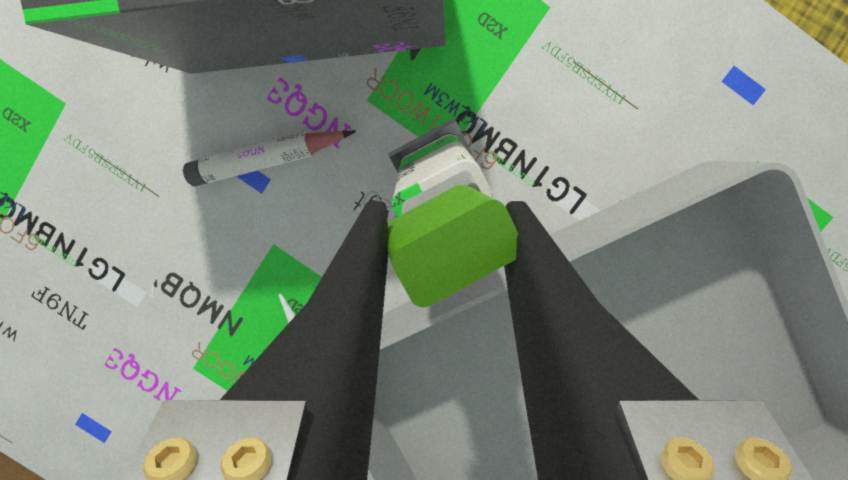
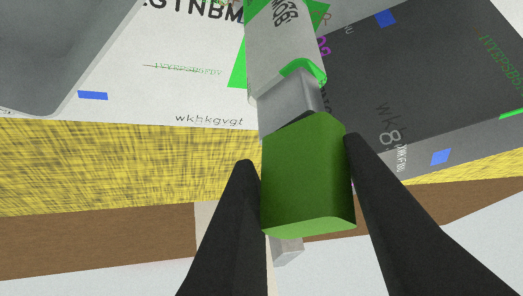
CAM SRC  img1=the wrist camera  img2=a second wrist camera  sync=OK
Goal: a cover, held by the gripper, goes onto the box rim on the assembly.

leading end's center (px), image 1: [434, 226]
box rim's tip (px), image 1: [445, 218]
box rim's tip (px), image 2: [292, 133]
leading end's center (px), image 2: [302, 133]
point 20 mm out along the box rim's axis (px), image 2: [300, 183]
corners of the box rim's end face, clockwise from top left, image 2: [257, 142], [310, 108], [330, 123], [278, 154]
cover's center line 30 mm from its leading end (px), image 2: [305, 221]
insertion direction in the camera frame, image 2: [-0.07, -0.80, 0.59]
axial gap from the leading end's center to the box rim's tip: 2.3 mm
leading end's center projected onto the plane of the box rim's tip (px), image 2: [301, 128]
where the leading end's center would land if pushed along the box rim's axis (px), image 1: [434, 224]
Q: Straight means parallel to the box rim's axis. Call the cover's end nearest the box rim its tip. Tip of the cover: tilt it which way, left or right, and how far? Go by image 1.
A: 8° to the right
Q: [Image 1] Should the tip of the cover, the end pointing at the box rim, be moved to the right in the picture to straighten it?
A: Yes
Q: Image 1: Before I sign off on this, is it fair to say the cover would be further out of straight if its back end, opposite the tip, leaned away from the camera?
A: No
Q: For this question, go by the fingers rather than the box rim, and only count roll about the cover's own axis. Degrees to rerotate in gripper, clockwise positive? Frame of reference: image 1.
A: +27°
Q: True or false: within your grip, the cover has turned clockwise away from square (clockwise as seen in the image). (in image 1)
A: False
